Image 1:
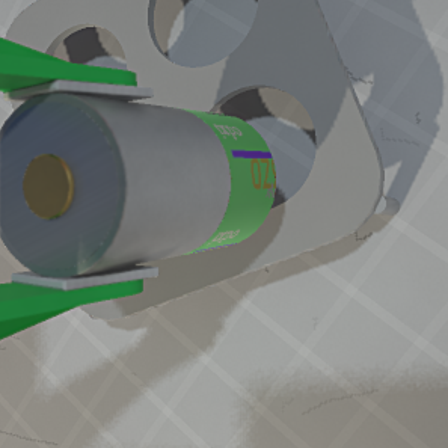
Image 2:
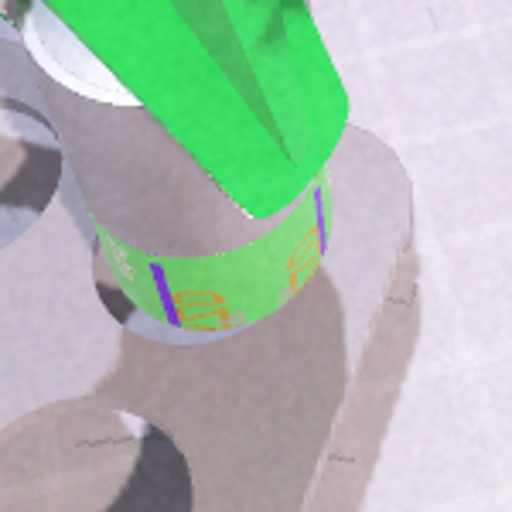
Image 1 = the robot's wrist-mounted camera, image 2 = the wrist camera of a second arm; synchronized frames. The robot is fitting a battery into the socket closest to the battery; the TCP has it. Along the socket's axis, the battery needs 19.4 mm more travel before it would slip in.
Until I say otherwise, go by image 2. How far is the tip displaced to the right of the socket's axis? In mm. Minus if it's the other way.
4
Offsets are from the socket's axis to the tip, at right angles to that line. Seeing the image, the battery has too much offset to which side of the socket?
The right
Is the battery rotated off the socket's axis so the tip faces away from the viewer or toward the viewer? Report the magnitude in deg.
away, 7°
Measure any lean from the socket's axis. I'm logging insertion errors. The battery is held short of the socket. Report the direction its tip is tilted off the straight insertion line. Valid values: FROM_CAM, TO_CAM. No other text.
FROM_CAM
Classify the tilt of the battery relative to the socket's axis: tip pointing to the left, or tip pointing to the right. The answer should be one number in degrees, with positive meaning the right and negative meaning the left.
1
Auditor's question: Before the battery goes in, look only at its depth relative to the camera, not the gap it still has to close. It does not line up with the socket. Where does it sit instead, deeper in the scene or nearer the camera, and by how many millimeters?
Nearer the camera, 10 mm
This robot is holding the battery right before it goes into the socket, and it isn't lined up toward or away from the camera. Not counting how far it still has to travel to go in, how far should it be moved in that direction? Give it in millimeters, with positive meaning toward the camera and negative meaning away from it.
-10 mm
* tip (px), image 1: (214, 180)
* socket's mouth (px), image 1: (252, 148)
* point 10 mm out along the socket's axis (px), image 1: (239, 144)
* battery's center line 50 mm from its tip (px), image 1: (89, 185)
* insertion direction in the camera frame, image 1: [0.52, 0.01, 0.85]
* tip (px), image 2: (220, 221)
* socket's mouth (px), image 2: (200, 243)
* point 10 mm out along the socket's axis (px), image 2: (193, 208)
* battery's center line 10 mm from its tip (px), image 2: (212, 189)
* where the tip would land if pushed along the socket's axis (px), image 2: (233, 290)
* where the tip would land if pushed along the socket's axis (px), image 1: (243, 186)
